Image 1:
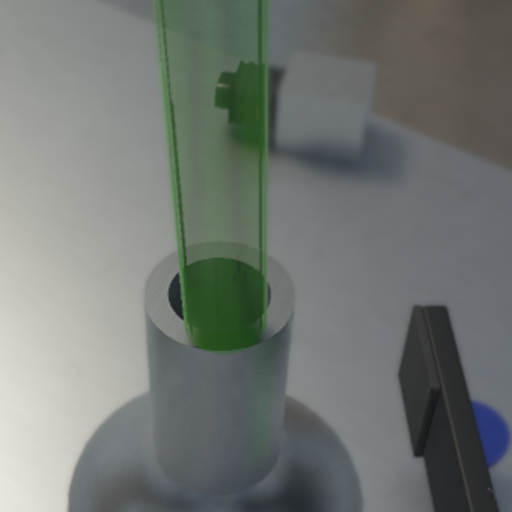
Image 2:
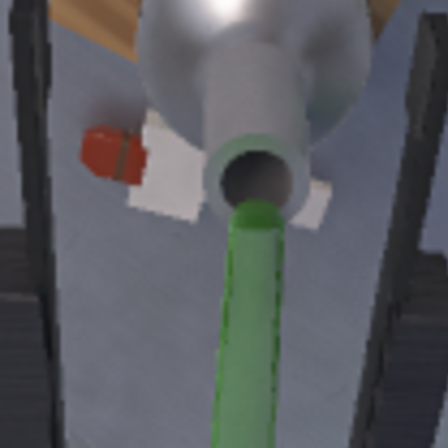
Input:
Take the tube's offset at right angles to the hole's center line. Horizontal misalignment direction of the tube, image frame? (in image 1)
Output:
right
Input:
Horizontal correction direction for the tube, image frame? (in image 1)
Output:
left
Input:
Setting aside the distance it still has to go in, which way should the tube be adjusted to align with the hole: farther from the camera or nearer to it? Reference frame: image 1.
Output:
Farther
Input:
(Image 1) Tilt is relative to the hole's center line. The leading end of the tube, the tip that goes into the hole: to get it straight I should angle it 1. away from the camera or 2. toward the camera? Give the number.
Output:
2
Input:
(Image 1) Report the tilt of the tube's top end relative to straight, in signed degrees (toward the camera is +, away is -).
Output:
+2°
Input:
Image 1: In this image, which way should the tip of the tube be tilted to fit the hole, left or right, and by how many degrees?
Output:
Left, 3 degrees
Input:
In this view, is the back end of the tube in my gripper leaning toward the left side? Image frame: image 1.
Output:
Yes
